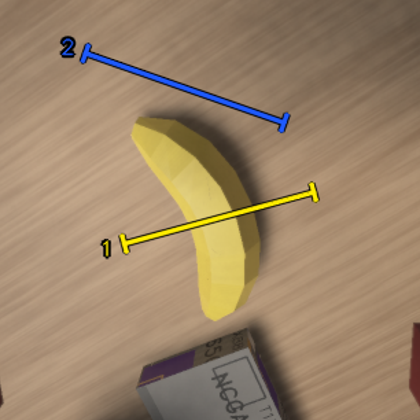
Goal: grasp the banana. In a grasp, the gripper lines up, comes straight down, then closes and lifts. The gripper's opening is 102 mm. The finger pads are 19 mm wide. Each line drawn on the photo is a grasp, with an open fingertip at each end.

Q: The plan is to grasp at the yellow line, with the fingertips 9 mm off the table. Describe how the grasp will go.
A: It's held firmly, and lifts cleanly.
